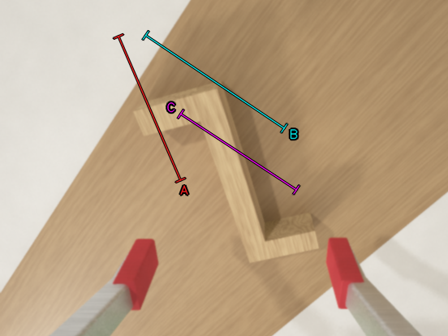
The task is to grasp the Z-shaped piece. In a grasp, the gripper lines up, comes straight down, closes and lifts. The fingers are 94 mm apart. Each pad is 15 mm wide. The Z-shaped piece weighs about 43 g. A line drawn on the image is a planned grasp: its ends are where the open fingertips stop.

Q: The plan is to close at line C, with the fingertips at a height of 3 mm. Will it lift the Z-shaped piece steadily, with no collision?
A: No
